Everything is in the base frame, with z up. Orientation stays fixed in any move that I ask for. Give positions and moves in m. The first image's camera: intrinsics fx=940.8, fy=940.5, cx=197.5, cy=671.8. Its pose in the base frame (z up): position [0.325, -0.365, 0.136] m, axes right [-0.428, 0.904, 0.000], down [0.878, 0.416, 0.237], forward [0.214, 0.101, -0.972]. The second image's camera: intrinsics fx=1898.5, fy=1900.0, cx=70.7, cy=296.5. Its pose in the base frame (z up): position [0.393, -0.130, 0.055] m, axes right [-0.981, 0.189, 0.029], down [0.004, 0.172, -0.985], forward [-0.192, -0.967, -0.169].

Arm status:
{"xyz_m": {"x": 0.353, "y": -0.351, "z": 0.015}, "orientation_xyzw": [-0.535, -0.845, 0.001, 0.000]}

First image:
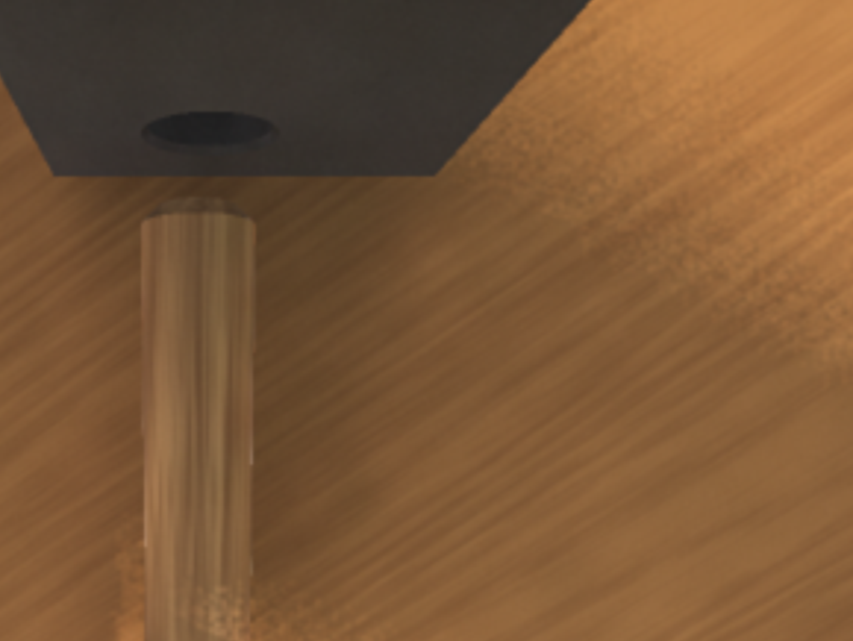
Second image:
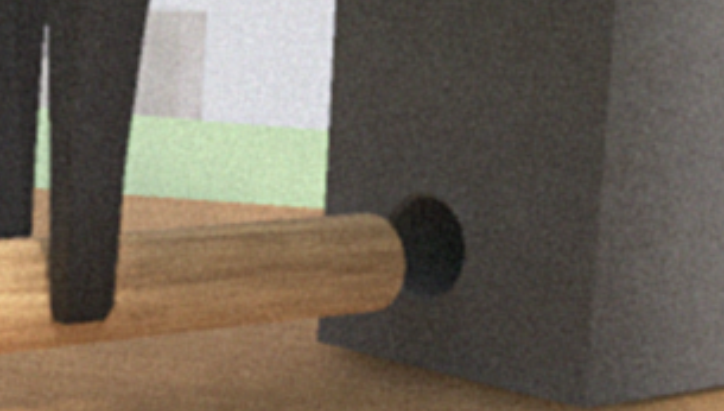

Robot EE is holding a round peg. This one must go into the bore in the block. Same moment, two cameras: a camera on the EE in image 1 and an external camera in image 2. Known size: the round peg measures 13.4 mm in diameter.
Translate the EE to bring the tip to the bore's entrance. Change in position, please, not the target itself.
{"x": -0.007, "y": -0.002, "z": 0.002}
